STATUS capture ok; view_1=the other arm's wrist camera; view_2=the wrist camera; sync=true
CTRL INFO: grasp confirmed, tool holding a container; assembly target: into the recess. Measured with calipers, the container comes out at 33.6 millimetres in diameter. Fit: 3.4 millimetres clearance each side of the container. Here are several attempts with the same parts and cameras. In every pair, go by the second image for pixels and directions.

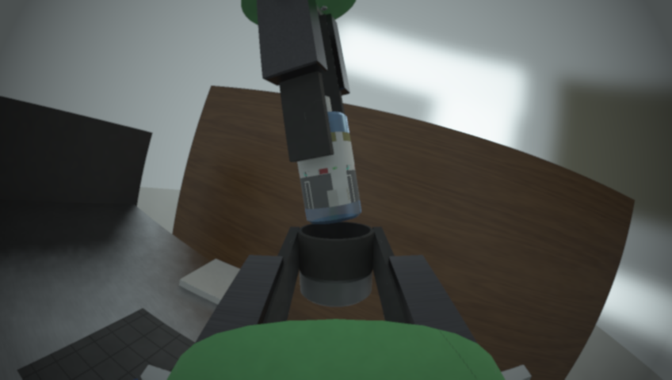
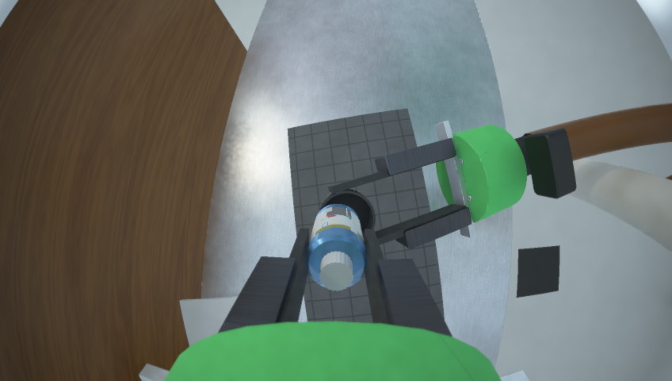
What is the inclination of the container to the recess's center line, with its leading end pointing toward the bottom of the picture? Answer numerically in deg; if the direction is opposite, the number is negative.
-9
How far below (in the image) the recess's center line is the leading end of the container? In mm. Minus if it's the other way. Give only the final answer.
3.0

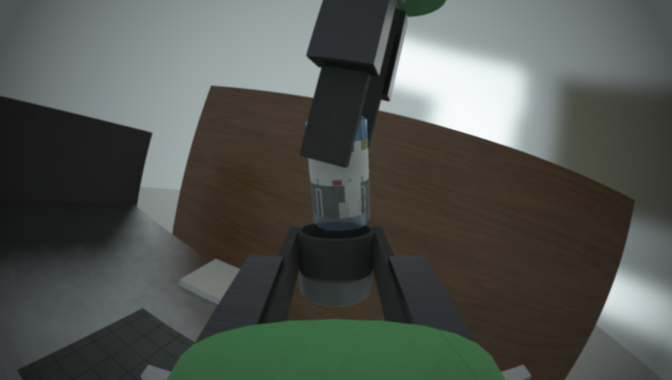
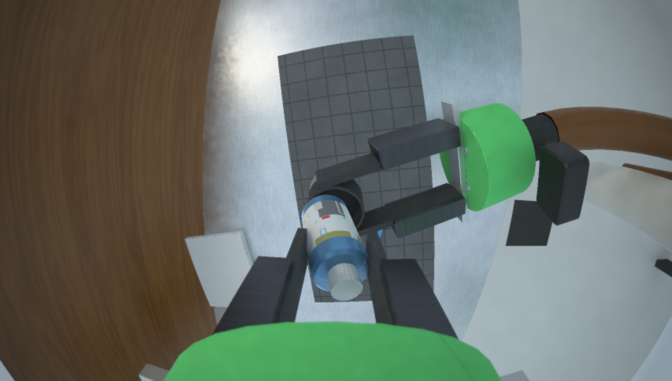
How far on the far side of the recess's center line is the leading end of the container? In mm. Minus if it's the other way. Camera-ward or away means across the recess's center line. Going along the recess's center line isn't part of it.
-1.2
